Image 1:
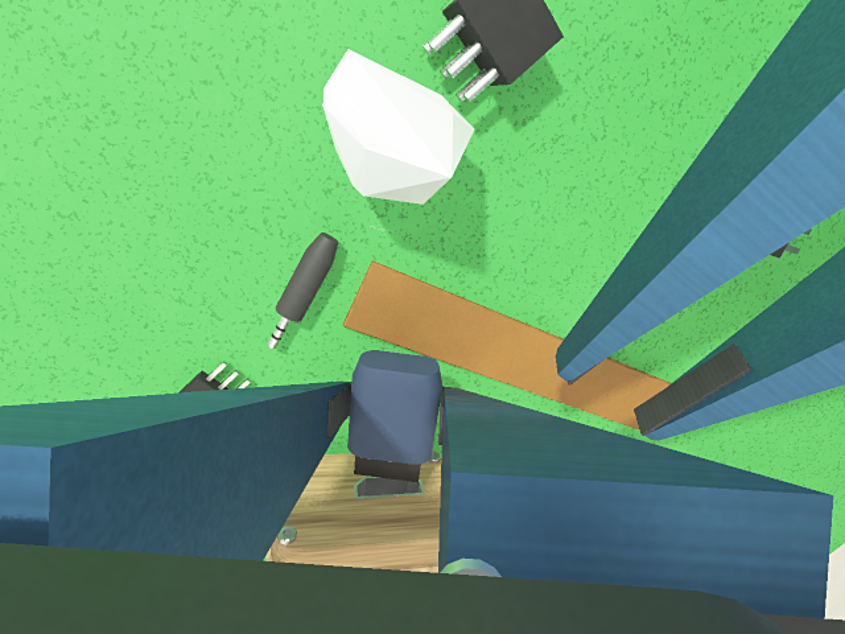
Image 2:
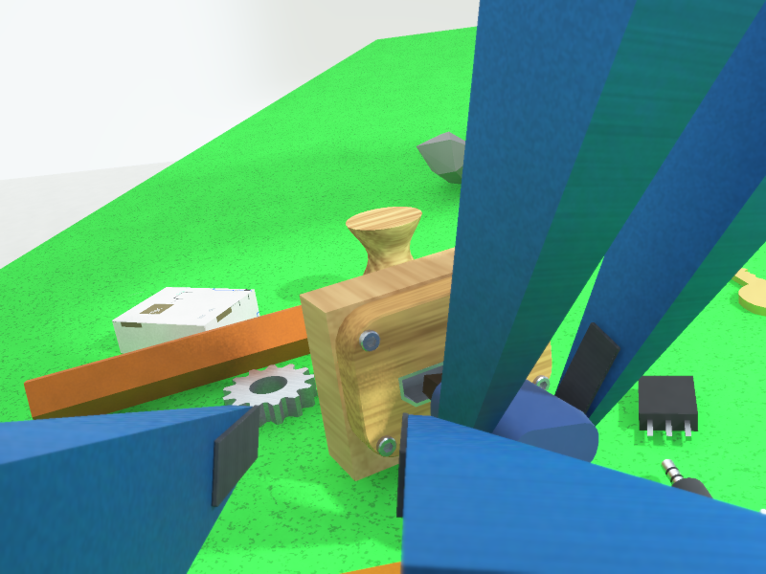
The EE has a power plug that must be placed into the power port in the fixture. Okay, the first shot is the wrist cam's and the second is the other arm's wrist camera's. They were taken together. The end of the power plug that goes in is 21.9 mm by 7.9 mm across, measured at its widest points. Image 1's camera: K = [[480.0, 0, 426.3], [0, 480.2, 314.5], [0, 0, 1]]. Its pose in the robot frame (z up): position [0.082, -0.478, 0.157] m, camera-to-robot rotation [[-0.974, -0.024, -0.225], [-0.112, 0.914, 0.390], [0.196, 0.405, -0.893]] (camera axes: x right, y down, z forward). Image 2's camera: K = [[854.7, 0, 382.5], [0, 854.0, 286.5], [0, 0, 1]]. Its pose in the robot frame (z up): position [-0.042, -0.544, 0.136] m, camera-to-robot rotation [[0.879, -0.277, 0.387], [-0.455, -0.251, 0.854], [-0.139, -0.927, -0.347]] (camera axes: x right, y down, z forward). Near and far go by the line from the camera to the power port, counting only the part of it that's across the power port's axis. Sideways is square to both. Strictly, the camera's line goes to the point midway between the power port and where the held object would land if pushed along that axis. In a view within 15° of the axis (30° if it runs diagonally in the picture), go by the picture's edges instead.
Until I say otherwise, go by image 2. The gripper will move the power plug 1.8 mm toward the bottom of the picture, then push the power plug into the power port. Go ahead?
No. Roll the power plug 14° counterclockwise, as seen from its rear end. Then make that move, and slide it straight in.
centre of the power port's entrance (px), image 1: [388, 485]
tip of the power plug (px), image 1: [387, 470]
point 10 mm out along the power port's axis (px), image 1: [391, 463]
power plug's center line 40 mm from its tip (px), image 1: [398, 369]
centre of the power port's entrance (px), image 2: [438, 380]
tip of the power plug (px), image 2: [457, 385]
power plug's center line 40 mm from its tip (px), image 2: [548, 446]
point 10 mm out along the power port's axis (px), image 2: [458, 393]
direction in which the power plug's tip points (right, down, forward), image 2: [-0.45, -0.25, 0.86]
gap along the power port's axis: 7.9 mm
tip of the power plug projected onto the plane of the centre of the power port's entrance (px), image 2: [442, 375]
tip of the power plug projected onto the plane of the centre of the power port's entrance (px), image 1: [385, 488]
